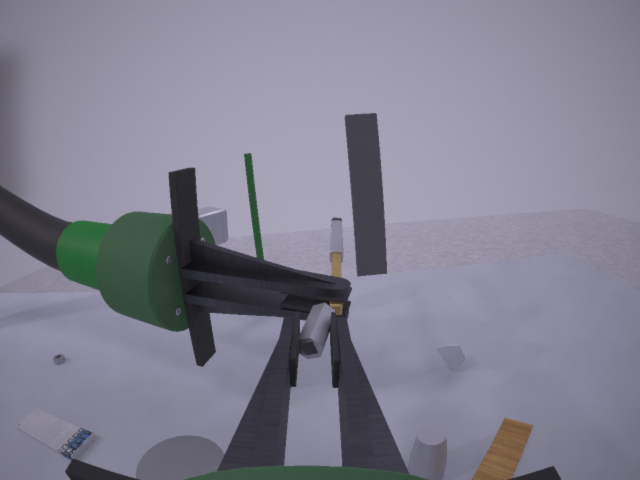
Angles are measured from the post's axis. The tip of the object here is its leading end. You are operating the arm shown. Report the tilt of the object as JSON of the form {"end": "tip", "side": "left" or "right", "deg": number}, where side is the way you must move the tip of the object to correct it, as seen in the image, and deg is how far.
{"end": "tip", "side": "left", "deg": 11}

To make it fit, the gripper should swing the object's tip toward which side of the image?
Left

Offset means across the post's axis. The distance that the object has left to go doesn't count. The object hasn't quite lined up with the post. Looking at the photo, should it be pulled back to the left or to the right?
It should be pulled back to the right.

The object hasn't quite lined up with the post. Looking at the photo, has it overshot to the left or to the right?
It has overshot to the left.

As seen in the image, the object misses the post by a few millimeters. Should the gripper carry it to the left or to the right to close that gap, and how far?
To the right, 6.1 mm

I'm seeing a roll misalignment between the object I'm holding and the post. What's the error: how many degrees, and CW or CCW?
25° CCW

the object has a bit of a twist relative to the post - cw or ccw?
ccw

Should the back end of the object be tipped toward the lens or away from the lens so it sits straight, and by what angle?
Toward the lens, 4°

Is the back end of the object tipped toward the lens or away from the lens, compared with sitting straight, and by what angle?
Away from the lens, 4°
